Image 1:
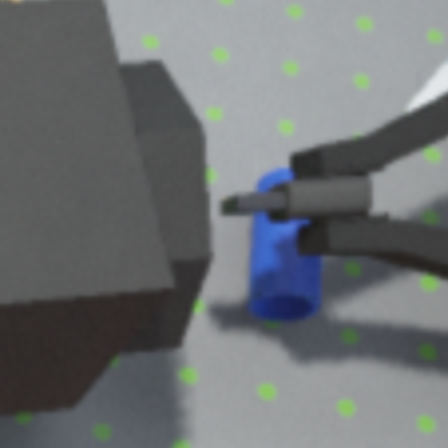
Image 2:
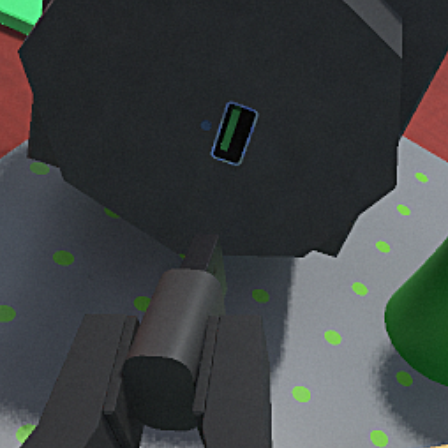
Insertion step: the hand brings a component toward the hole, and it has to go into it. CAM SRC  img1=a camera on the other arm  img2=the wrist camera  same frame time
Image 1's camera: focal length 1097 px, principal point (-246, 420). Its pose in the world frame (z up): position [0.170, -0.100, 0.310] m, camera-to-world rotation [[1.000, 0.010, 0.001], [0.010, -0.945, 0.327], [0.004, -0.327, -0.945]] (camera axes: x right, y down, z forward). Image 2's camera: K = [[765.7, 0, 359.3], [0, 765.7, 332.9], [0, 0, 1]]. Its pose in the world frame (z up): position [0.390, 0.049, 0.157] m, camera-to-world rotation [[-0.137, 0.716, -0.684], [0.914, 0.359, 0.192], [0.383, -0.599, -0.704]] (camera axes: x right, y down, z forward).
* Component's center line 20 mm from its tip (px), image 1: (308, 200)
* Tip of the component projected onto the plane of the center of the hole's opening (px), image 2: (232, 171)
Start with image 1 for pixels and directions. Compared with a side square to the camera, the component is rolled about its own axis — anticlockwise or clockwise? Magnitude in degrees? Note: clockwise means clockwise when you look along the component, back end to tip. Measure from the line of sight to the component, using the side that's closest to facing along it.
Hard to tell from this view: probably between 29 degrees clockwise and 10 degrees anticlockwise. A closer look or another angle would help.
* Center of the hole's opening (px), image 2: (234, 134)
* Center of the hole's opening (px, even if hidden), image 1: (143, 204)
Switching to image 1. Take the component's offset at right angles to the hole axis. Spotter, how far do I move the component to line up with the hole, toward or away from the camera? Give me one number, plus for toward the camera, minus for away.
+8 mm
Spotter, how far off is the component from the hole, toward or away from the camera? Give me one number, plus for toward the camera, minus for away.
-8 mm
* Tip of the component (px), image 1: (228, 205)
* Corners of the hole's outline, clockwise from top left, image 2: (229, 102), (257, 112), (238, 164), (212, 155)
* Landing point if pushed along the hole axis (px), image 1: (130, 214)
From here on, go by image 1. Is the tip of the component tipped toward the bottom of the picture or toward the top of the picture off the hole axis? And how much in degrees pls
2 degrees up
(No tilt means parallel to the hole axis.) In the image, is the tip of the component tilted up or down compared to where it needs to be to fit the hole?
up
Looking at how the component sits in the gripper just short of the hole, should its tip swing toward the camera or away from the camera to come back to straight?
Its tip should swing 7° toward the camera.
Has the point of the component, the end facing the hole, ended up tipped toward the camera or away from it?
Away from it
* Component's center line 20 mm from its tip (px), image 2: (183, 337)
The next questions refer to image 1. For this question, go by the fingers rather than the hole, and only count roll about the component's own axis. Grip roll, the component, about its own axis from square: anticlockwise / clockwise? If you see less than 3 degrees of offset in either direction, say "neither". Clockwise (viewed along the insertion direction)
neither
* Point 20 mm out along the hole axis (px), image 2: (217, 201)
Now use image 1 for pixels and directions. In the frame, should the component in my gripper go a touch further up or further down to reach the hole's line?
up
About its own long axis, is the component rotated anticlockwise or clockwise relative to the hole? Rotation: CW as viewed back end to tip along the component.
Anticlockwise
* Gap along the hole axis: 26 mm
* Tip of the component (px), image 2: (211, 261)
